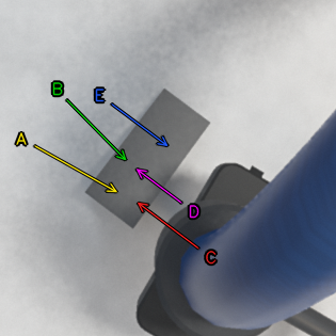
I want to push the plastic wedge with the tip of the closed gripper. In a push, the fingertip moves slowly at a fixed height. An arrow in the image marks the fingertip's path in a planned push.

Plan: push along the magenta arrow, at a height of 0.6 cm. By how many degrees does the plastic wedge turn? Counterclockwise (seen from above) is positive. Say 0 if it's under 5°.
0
